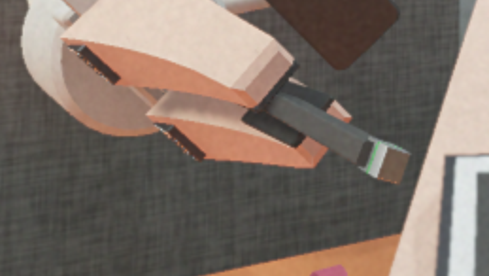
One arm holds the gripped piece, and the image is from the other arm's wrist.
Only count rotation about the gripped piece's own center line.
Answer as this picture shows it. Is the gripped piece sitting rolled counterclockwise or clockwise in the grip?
counterclockwise
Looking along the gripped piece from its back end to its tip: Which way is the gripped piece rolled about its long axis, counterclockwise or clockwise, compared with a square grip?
clockwise
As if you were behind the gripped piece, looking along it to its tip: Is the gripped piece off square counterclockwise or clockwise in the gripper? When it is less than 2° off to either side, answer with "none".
clockwise
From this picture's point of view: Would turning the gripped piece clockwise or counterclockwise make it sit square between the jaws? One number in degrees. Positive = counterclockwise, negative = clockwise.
-22
